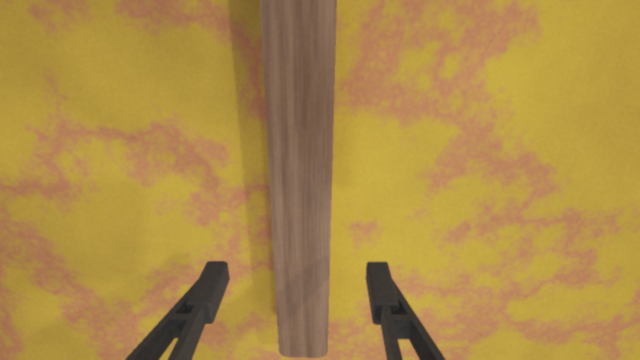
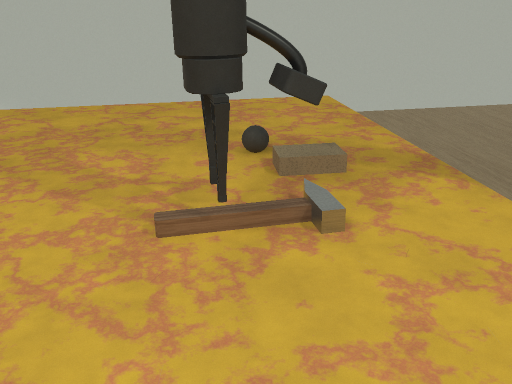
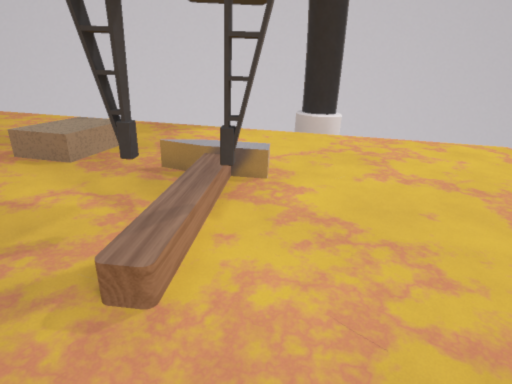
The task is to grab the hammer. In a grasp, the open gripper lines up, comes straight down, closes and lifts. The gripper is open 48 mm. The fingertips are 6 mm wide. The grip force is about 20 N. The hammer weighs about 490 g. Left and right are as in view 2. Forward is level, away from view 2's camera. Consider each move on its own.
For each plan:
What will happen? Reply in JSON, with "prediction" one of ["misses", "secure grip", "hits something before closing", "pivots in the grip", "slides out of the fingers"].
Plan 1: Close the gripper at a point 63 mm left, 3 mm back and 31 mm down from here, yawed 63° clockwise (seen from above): {"prediction": "slides out of the fingers"}
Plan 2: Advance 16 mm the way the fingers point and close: {"prediction": "misses"}
